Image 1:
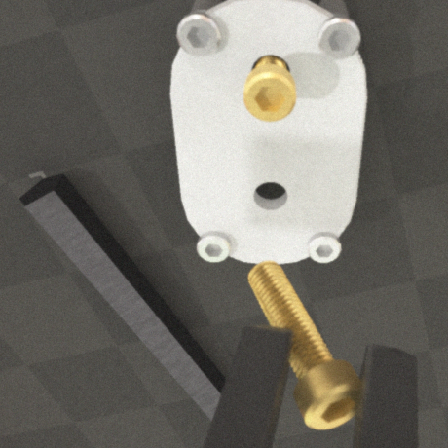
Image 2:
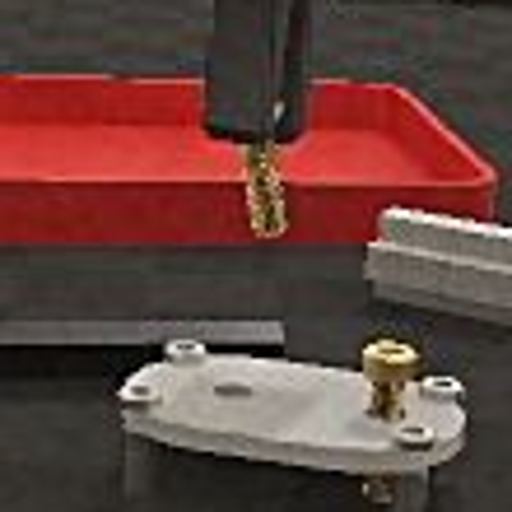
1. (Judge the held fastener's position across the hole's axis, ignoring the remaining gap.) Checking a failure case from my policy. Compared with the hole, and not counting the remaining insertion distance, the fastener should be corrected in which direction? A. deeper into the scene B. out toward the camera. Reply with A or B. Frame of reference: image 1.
A
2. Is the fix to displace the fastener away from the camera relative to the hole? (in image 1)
Yes
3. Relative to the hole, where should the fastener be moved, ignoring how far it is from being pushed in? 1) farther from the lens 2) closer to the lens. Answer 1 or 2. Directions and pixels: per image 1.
1
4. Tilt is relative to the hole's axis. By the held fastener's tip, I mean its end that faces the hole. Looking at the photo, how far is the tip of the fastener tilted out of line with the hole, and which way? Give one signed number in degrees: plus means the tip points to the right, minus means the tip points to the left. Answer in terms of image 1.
-22°
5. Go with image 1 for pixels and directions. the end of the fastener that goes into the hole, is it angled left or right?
left
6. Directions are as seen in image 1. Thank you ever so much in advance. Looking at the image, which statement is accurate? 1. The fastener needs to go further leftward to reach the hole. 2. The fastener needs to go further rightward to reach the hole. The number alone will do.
2
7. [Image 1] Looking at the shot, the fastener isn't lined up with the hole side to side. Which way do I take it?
Right
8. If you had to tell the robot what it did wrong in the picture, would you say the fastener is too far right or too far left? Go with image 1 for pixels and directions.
I'd say it's too far left.
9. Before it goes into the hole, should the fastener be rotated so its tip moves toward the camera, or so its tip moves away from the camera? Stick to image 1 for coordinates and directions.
It should be rotated so its tip moves away from the camera.
